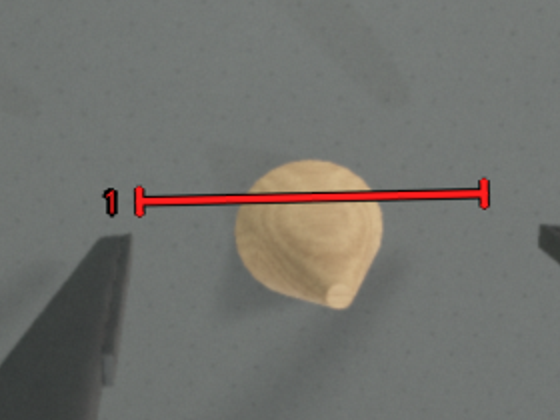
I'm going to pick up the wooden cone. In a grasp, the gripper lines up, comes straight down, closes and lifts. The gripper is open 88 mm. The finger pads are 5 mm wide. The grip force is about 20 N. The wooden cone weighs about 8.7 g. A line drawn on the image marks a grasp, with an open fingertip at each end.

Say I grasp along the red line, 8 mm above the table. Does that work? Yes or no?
No
